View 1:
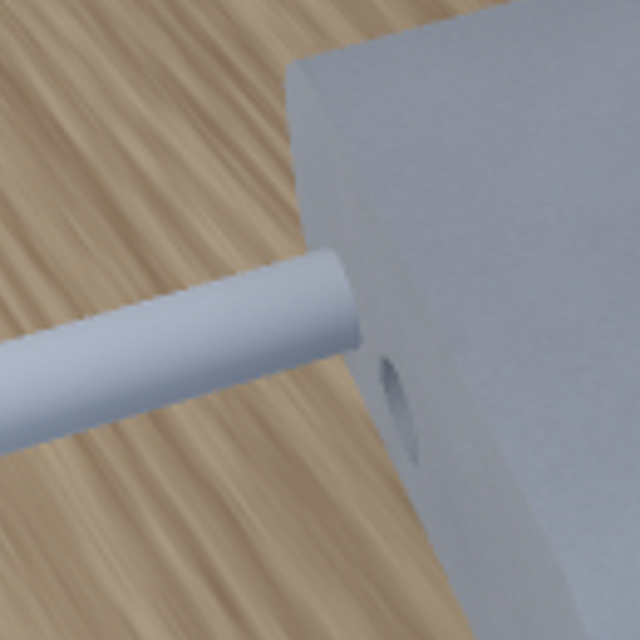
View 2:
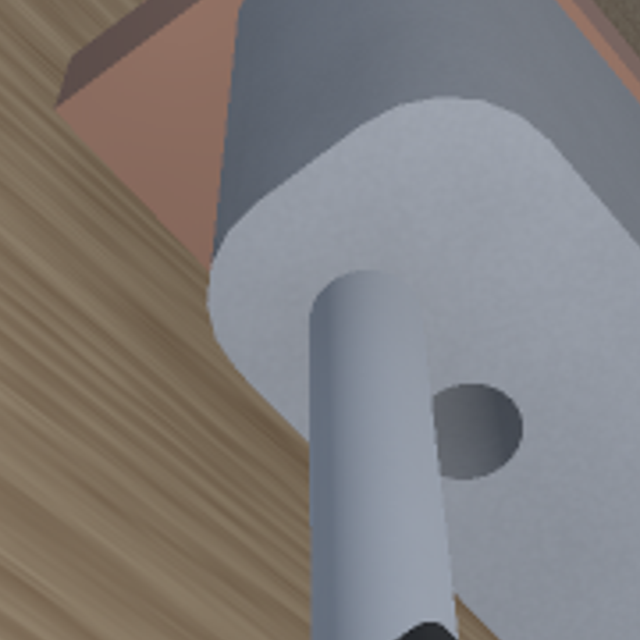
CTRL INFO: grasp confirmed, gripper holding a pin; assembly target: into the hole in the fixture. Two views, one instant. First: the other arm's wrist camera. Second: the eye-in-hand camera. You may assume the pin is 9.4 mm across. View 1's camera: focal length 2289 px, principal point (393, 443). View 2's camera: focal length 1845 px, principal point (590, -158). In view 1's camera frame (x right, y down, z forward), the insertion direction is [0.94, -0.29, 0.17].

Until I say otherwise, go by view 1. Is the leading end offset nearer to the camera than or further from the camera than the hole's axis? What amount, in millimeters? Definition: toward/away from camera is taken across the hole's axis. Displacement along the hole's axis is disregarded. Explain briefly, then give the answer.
View 1: leading end at (343, 298), hole at (399, 410)
View 2: leading end at (365, 319), hole at (467, 432)
Let g be the gap along the axis, d the offset away from view 1's camera, and s the offset downward in view 1
s ≈ -10.9 mm
In view 1 it looks 1.9 mm out along the axis: 0.98 g + 0.18 d + 0.01 s = 1.9
In view 2 it looks -7.3 mm across the axis (right is positive): -0.98 d - 0.21 s = -7.3
Solving: g = 0.3 mm, d = 9.8 mm
Answer: Further, 9.8 mm

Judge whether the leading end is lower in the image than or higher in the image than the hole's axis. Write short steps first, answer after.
Leading end at (343, 298), hole at (399, 410)
Gap along the axis ≈ 0.2 mm
Pushed straight in, it lands at (345, 297)
Its miss has a component of 124.1 px toward the top of the picture
Scale that way ≈ 11.42 px/mm
Offset = 124.1 / 11.42 = 10.9 mm
Answer: Higher

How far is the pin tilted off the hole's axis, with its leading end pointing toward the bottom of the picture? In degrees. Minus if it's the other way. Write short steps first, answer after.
Leading end at (343, 298)
30 mm back along its center line: (19, 394)
If it were straight, that would be at (18, 393)
The difference has a component of 1.1 px toward the bottom of the picture
At about 11.48 px/mm, that's 1.1 / 11.48 = 0.1 mm
Its tail end leans asin(0.1 / 30) = 0° that way
Answer: 0

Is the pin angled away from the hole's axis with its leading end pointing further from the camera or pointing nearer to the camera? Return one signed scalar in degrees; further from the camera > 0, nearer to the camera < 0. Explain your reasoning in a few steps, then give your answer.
If it were straight, the pin would be seen about 80° from end-on
It's seen about 80° from end-on
Its tail end leans 80 - 80 = 0°
Answer: 0
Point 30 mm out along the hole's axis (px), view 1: (61, 513)
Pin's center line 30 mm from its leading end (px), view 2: (379, 551)
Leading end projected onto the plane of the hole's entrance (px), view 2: (365, 318)

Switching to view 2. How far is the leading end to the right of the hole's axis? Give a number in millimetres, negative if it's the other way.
-7.8

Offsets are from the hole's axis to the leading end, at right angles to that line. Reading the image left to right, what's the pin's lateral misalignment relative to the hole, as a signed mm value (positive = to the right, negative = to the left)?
-7.8 mm

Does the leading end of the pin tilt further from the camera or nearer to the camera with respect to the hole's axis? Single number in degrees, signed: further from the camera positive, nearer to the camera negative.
0
